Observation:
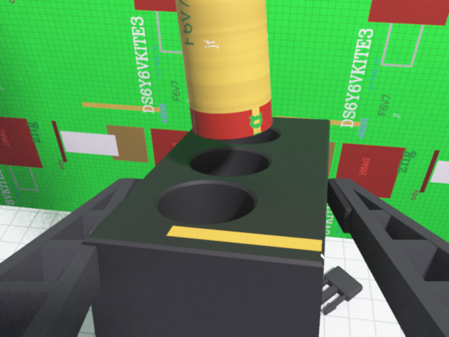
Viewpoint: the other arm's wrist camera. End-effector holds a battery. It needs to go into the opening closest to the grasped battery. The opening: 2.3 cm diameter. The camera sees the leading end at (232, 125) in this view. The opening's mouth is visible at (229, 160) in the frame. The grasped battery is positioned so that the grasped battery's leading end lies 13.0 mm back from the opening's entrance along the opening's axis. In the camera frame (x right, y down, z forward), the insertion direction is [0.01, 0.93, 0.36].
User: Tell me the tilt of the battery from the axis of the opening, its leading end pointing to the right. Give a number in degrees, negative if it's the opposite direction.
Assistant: 4.8

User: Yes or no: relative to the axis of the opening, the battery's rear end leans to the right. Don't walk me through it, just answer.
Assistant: No

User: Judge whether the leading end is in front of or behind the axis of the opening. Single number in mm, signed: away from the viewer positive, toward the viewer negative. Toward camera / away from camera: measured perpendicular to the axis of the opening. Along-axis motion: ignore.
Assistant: -9.0

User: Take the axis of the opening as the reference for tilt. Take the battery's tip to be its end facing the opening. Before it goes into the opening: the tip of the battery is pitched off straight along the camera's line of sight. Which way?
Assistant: Away from the lens

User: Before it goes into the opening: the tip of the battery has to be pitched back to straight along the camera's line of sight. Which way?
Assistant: Toward the lens

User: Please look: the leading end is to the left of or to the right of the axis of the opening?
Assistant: Right

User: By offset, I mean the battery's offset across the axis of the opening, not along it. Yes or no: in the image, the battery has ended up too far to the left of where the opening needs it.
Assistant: No
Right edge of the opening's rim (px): (269, 160)
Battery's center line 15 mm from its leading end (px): (227, 68)
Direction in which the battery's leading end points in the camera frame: [0.10, 0.91, 0.41]
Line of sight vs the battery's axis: 70.5 deg
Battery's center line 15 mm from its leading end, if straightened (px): (232, 68)
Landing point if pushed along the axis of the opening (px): (232, 172)
